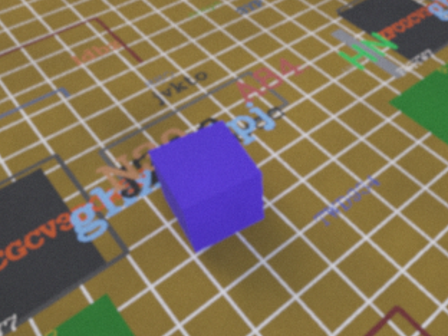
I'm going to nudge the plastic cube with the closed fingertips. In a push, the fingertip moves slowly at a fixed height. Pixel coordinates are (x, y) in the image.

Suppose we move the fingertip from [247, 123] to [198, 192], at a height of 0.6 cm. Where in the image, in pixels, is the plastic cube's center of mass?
[209, 186]

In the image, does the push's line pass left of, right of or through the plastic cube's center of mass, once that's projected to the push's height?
Left of it

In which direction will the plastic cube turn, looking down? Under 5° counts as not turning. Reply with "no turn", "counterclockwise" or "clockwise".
counterclockwise
